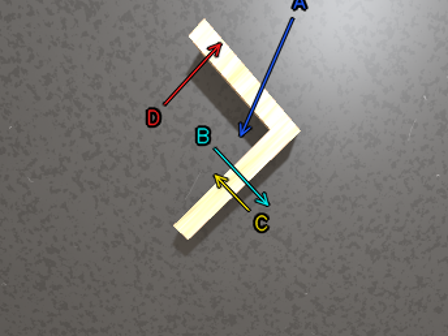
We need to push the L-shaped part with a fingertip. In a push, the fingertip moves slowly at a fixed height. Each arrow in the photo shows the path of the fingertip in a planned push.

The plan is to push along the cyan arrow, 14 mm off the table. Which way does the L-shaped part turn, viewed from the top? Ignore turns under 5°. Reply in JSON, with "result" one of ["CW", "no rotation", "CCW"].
{"result": "CCW"}
